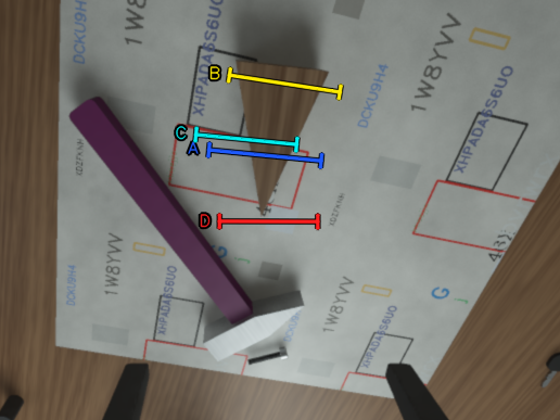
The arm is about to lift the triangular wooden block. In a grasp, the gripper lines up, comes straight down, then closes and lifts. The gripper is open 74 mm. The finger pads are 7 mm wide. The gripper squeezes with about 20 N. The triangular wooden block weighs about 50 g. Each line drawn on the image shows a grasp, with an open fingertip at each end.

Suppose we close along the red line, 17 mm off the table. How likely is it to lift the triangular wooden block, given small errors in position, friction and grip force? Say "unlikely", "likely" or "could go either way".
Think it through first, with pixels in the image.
Open fingertips: [219, 221] and [317, 221]
Way in: clear.
Between the pads: nothing. They close 5 mm to the side of it.
Answer: unlikely
